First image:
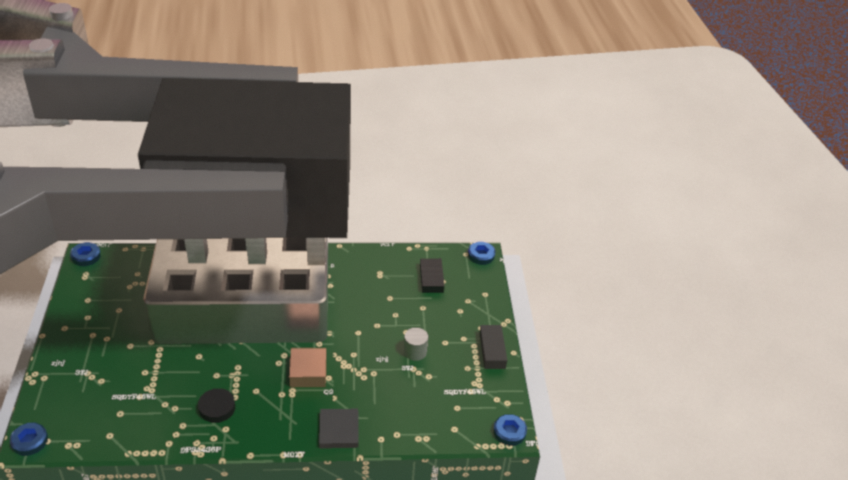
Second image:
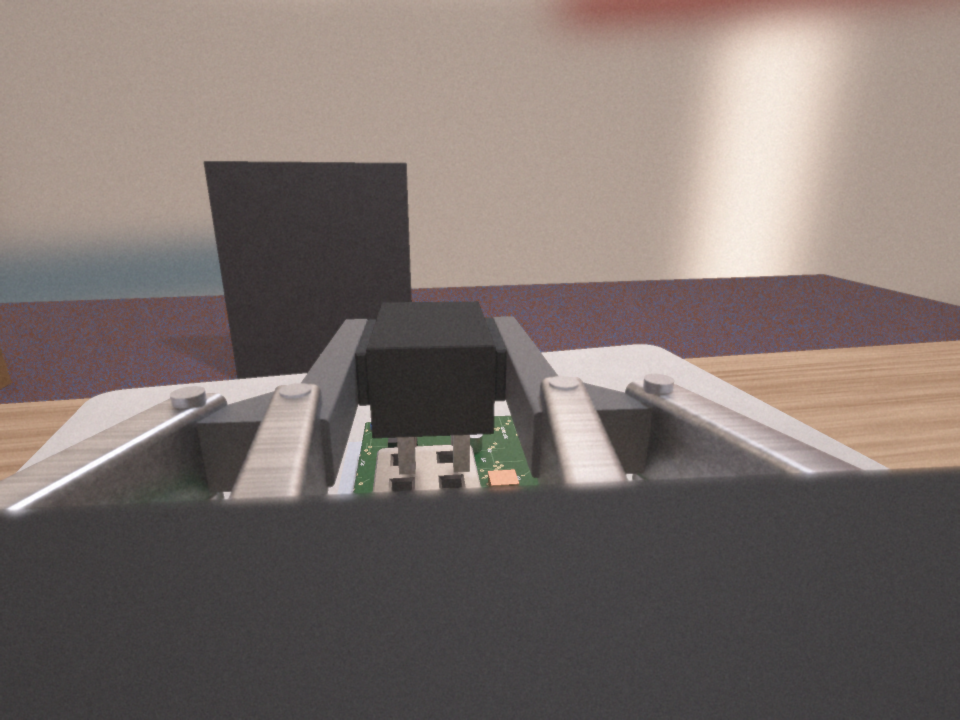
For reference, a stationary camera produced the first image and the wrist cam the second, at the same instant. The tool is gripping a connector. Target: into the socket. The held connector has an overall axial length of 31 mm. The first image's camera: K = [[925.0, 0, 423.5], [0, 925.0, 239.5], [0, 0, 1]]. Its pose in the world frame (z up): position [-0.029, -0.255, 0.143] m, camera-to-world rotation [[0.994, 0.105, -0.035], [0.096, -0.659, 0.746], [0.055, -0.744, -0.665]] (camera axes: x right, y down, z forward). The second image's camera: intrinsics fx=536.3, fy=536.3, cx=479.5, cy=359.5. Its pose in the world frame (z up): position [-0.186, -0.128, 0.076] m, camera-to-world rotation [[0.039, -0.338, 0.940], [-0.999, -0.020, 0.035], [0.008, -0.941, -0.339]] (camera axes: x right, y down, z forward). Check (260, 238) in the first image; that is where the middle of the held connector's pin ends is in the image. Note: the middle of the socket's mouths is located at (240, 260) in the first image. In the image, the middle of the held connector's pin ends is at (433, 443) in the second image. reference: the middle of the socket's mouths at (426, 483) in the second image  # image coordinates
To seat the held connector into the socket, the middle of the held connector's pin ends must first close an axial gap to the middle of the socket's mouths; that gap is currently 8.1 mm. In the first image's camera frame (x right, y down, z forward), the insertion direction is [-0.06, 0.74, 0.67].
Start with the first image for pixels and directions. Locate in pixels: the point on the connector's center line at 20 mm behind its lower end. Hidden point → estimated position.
(254, 162)

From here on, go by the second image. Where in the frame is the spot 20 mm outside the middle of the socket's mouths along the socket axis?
(424, 407)

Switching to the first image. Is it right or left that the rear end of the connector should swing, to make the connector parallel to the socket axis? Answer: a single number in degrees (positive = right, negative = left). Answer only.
0

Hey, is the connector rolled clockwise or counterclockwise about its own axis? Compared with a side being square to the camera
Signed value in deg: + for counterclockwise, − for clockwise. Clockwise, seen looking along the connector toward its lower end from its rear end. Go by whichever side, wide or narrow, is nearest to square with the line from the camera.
-9

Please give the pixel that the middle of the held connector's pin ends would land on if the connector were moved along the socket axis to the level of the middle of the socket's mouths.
(263, 266)

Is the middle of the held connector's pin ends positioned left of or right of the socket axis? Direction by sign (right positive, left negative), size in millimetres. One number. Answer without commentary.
4.7

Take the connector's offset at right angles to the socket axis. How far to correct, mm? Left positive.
4.7 mm

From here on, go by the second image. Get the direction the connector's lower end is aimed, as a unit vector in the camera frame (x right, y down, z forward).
[-0.01, 0.94, 0.34]

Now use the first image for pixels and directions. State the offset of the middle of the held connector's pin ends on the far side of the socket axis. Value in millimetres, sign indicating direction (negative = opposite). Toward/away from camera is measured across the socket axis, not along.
-2.7

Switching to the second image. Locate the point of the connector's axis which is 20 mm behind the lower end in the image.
(432, 366)

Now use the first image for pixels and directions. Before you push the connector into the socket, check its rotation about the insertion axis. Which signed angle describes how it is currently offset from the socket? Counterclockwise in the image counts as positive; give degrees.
-2°

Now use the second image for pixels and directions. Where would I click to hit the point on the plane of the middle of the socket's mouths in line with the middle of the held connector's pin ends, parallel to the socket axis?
(434, 471)

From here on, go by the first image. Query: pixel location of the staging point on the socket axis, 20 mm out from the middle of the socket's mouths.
(232, 188)
